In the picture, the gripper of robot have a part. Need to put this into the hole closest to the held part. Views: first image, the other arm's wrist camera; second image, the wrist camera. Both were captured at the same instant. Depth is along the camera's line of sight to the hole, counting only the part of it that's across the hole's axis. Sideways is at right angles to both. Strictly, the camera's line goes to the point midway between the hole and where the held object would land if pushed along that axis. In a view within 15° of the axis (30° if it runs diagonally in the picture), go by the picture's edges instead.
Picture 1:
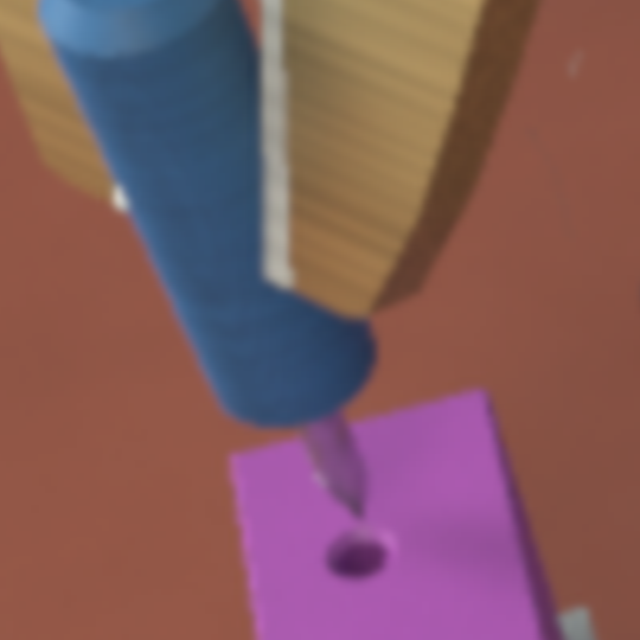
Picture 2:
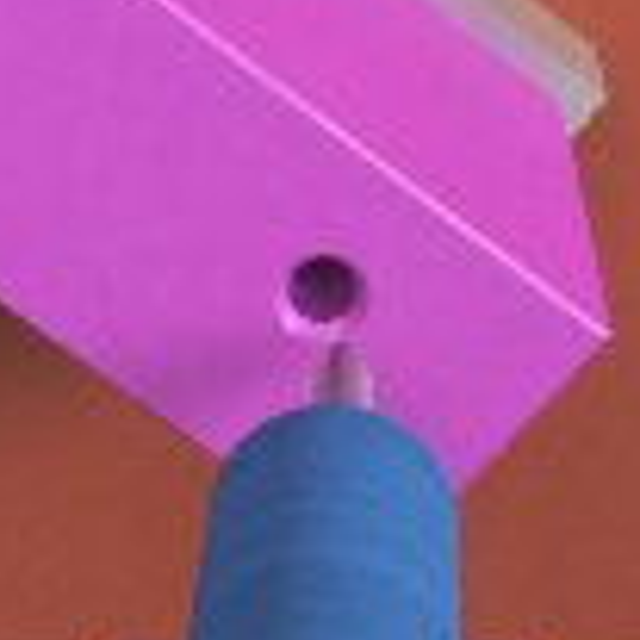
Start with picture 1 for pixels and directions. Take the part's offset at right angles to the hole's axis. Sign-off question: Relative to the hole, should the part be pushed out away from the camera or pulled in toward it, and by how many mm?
In toward the camera, 2.2 mm
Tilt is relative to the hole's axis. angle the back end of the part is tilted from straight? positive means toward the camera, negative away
+4°
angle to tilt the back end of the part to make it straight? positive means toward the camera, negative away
-4°
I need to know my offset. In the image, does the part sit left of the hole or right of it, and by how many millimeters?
Right of it, 1.0 mm
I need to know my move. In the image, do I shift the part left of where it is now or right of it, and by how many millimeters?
Left of it, 1.0 mm
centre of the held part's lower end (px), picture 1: (362, 518)
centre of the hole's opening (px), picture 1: (360, 552)
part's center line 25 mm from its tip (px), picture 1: (270, 307)
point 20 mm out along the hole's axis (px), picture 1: (292, 373)
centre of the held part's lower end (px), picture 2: (344, 341)
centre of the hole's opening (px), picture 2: (321, 297)
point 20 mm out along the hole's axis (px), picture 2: (319, 504)
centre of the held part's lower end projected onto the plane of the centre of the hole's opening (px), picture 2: (344, 329)
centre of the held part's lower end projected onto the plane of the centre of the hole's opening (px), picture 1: (366, 529)
